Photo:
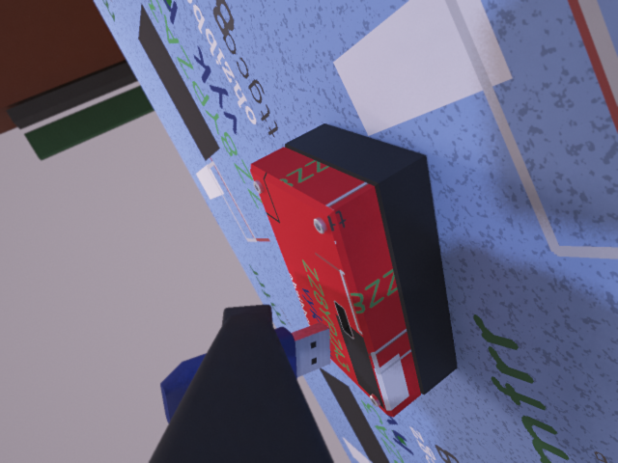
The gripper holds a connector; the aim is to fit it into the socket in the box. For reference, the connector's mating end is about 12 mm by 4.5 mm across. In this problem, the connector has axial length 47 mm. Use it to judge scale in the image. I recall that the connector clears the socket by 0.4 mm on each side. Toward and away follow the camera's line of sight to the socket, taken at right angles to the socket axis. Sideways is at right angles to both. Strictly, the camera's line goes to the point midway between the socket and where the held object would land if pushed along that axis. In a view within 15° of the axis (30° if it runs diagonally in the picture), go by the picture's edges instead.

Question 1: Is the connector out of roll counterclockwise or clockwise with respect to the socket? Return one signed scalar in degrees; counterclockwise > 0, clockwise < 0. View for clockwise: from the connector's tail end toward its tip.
4
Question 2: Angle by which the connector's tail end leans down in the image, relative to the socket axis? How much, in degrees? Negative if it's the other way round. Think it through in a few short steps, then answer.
Tip at (326, 342)
30 mm back along its center line: (229, 380)
If it were straight, that would be at (236, 405)
The difference has a component of 24.5 px up in the image
At about 3.89 px/mm, that's 24.5 / 3.89 = 6.3 mm
Its tail end leans asin(6.3 / 30) = 12° that way, so its tip points down in the image
Final answer: -12
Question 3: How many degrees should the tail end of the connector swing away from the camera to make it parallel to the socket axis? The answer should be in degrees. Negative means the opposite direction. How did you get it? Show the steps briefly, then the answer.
If it were straight, the connector would be seen about 76° from end-on
It's seen about 63° from end-on
Its tail end leans 76 - 63 = 13° closer to the camera, so its tip points farther from the camera
Final answer: 13
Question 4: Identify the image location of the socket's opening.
(344, 320)
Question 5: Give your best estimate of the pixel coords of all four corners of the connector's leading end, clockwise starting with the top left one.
(321, 321), (330, 328), (331, 364), (322, 356)
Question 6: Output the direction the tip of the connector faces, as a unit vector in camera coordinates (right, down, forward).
[0.85, -0.21, 0.49]
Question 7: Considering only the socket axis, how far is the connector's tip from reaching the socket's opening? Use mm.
9.0 mm
